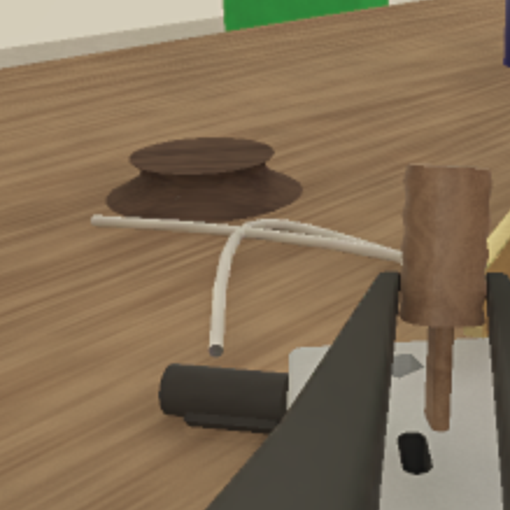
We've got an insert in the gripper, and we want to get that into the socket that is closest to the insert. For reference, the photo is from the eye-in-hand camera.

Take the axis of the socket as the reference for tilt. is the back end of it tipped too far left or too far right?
right

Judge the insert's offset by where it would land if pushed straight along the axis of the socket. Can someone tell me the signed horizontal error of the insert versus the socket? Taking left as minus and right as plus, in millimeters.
+4.3 mm

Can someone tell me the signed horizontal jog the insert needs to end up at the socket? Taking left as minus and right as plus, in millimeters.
-4.3 mm

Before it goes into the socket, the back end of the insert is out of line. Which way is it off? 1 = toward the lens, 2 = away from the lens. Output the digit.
2

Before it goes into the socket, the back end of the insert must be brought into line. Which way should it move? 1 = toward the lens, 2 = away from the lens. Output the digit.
1
